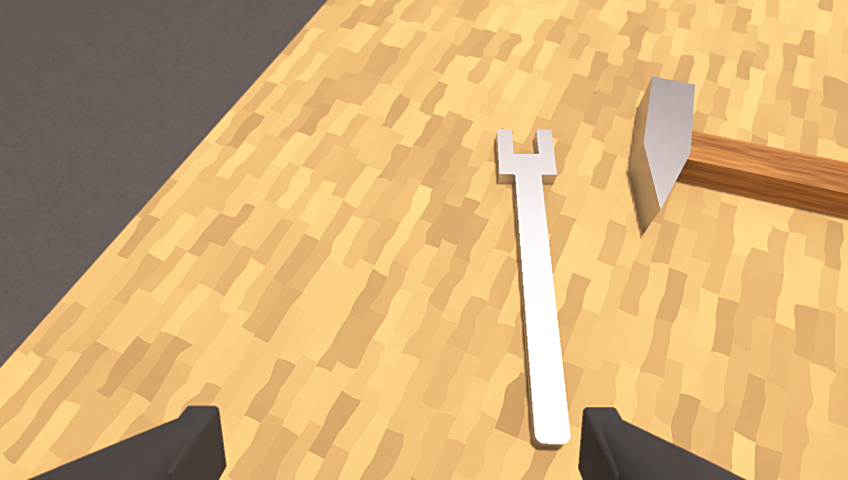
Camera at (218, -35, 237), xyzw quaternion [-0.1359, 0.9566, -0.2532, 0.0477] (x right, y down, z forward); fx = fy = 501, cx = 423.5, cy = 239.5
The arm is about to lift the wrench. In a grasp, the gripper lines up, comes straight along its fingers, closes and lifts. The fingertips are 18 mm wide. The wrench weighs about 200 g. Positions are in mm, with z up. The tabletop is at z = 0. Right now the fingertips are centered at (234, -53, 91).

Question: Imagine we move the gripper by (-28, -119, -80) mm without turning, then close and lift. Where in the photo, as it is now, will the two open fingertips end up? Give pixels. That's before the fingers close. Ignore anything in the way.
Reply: (438, 242) and (628, 242)

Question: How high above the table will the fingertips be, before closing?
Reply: 11 mm

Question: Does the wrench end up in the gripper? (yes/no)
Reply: yes
